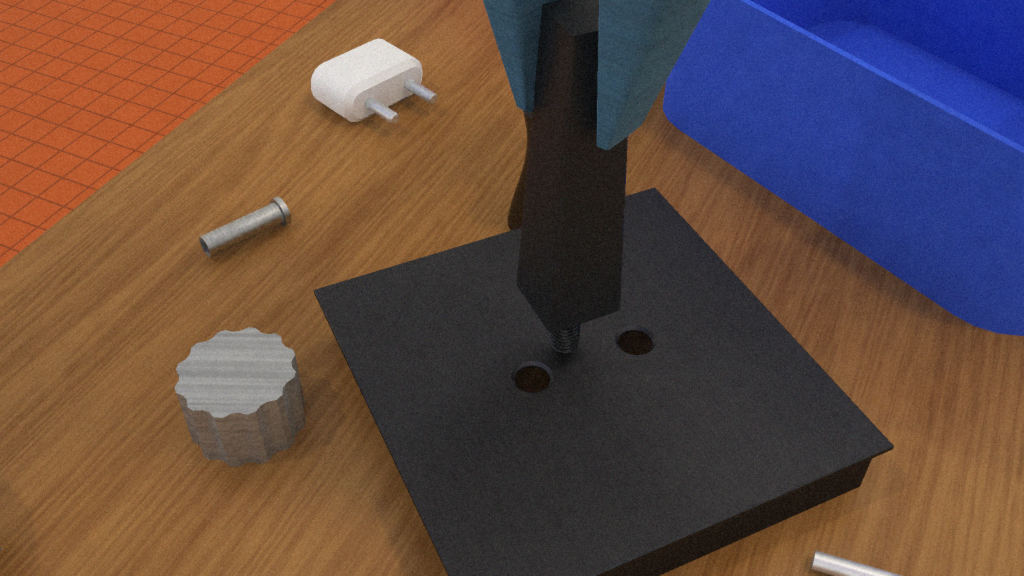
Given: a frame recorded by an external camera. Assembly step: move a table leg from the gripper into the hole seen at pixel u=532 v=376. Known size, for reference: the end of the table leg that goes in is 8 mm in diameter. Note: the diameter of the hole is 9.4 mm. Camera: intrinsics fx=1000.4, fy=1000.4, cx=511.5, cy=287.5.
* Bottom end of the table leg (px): (564, 343)
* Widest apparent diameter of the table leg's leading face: 28 px
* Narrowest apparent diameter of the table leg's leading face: 20 px
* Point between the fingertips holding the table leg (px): (578, 119)
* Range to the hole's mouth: 26.6 cm
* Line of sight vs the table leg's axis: 43 deg
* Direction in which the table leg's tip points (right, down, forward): [-0.01, 0.72, 0.69]
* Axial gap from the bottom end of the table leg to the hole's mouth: 1.3 mm
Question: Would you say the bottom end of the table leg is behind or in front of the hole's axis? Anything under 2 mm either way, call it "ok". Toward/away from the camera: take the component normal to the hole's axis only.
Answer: Behind
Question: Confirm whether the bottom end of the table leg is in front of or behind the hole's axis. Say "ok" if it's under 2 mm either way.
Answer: Behind
